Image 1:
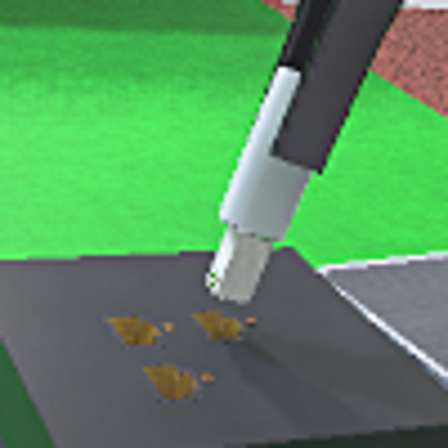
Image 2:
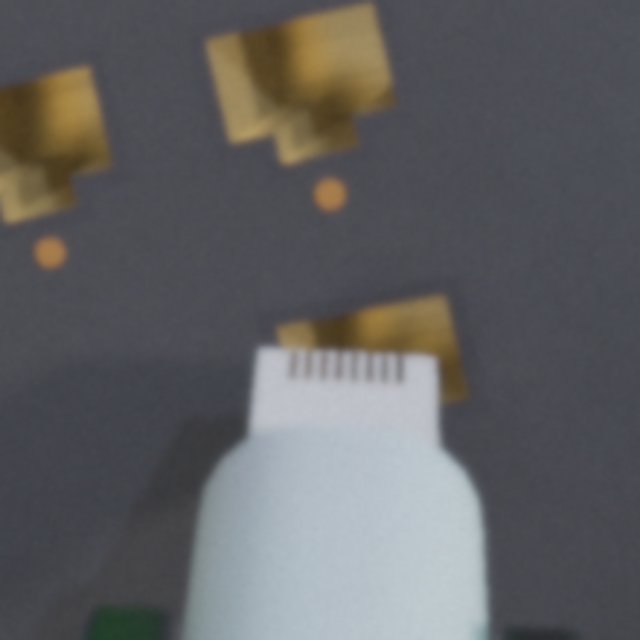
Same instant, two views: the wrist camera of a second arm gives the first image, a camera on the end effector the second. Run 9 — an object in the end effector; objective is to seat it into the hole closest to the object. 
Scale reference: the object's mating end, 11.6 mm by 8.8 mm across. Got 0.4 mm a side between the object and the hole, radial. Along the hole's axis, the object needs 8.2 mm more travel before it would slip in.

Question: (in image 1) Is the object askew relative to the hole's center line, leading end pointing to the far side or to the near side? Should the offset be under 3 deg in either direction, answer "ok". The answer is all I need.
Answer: near side
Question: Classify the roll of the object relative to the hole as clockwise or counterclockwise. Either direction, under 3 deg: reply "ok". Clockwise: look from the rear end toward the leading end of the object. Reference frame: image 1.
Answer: clockwise
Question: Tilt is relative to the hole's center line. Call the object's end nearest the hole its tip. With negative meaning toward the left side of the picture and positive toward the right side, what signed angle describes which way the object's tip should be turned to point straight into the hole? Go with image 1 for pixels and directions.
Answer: +10°
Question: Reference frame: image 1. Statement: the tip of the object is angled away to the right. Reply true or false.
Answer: false
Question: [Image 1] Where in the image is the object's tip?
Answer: [223, 293]
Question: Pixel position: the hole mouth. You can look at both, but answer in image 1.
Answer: [216, 325]
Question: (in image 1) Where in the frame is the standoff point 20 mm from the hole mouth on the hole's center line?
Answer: [234, 244]
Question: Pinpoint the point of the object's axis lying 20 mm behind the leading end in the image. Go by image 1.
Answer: [258, 208]
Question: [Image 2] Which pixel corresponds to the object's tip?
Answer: [345, 395]
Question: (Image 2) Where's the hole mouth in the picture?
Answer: [372, 362]
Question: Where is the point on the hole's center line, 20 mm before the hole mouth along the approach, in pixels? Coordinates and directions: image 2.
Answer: [303, 450]
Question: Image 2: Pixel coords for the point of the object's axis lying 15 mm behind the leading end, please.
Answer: [340, 524]
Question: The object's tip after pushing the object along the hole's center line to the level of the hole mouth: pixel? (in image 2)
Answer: [372, 361]
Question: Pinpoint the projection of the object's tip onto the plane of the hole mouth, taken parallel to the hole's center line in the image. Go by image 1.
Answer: [216, 325]
